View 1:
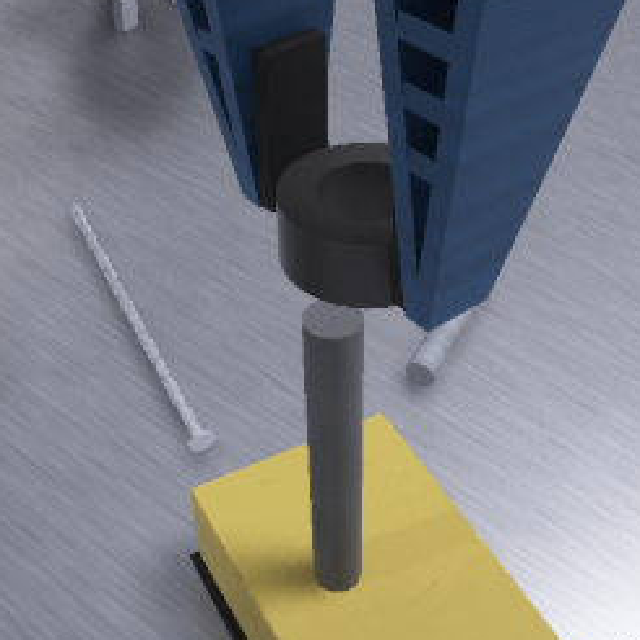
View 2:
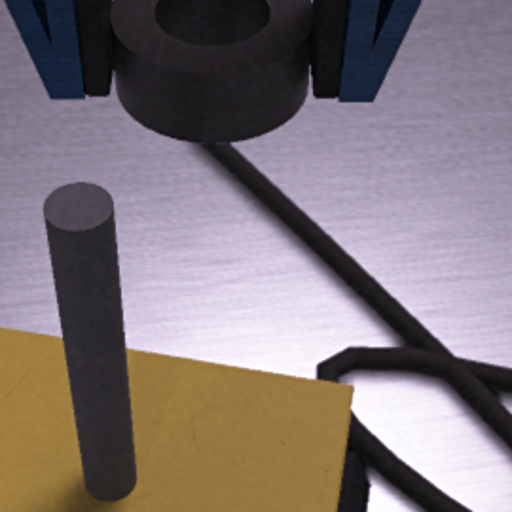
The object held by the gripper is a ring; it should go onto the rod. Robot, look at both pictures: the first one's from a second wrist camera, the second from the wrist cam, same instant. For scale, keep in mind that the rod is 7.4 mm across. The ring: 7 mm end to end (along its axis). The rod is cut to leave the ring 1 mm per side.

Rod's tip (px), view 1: (332, 317)
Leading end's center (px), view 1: (368, 253)
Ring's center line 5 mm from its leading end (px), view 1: (368, 209)
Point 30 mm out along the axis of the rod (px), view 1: (328, 92)
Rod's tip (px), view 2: (78, 206)
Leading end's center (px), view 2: (211, 83)
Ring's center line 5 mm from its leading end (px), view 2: (212, 34)
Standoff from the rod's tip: 21.0 mm
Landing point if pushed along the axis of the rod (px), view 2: (211, 253)
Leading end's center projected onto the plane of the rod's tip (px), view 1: (366, 409)

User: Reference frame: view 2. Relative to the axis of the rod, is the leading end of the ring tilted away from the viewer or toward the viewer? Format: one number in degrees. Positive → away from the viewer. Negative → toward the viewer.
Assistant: 0

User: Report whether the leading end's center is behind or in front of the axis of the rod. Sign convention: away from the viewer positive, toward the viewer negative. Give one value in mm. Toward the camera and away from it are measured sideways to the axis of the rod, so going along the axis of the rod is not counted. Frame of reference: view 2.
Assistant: -8.0

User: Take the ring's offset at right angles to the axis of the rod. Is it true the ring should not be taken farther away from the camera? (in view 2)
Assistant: No

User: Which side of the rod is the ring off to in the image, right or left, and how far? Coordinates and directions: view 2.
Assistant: Right, 13.3 mm

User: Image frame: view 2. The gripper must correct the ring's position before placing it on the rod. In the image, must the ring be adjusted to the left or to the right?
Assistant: To the left
